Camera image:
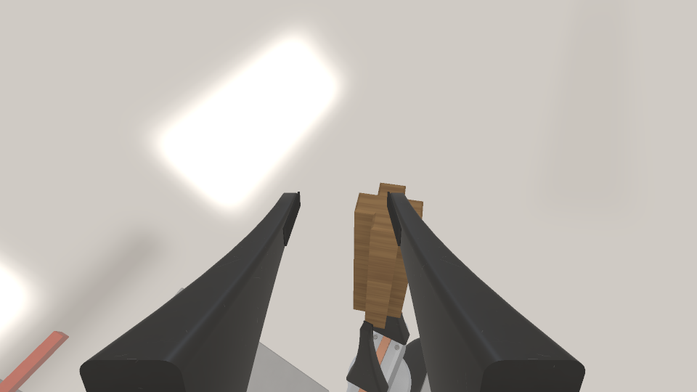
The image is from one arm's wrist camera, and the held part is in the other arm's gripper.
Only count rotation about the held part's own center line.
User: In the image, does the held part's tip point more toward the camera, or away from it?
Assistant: toward
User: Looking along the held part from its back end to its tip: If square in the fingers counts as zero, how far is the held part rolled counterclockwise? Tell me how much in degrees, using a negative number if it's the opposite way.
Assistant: -16
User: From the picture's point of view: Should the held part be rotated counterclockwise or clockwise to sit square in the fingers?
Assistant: clockwise
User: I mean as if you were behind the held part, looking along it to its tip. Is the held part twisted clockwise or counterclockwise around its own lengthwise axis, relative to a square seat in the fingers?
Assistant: clockwise
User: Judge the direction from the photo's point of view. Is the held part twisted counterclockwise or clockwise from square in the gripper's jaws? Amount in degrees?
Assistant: counterclockwise, 16 degrees
